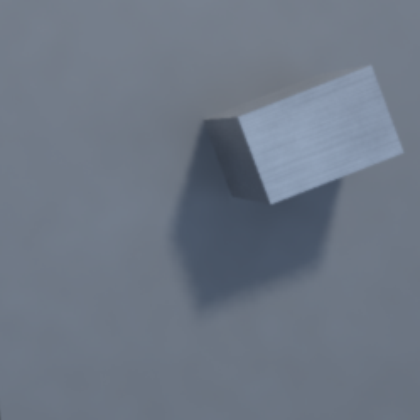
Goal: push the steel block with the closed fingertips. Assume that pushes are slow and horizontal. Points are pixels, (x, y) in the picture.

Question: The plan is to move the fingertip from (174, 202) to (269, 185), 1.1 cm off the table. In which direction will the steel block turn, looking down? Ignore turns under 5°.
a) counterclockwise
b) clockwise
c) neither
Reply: a
